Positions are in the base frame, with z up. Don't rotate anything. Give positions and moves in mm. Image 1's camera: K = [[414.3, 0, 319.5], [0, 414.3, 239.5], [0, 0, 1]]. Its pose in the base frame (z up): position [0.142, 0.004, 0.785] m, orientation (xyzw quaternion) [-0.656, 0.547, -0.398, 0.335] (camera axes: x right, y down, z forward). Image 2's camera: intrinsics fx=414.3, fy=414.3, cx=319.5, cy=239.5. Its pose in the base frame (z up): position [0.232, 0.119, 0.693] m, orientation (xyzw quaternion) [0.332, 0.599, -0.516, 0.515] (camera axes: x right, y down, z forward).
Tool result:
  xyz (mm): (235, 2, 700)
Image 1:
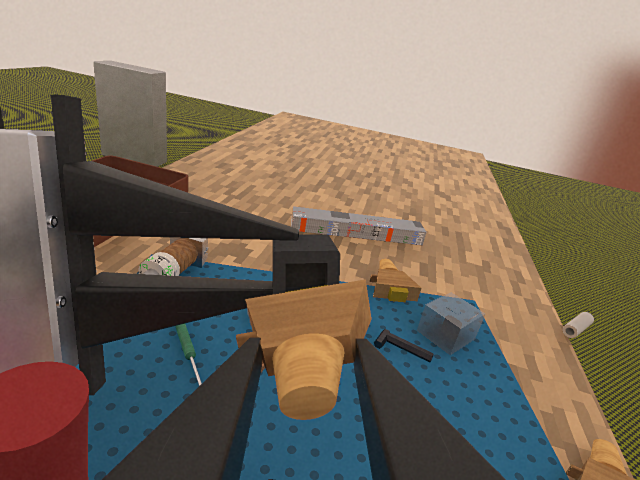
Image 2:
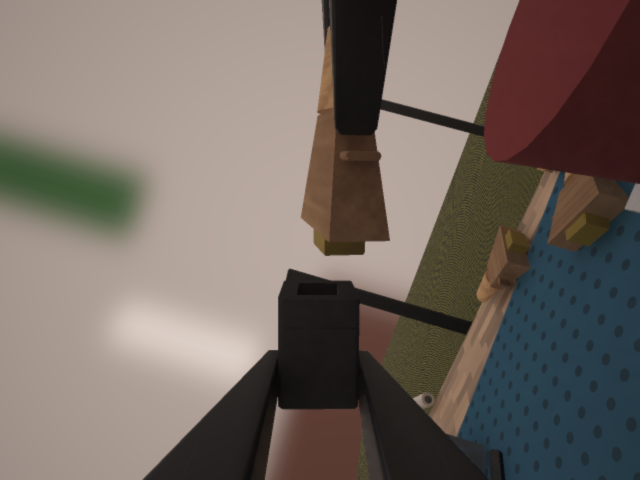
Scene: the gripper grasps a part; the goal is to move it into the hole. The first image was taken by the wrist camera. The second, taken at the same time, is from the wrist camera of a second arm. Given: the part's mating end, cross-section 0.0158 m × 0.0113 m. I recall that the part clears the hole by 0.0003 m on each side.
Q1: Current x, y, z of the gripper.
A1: (235, 2, 700)

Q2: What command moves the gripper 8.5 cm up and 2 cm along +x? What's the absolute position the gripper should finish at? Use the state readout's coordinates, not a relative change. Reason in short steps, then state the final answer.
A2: Now at (235, 2, 700)
Move by (20, 0, 85)
x: 235 + 20 = 255
y: 2 + 0 = 2
z: 700 + 85 = 785
Answer: (255, 2, 785)
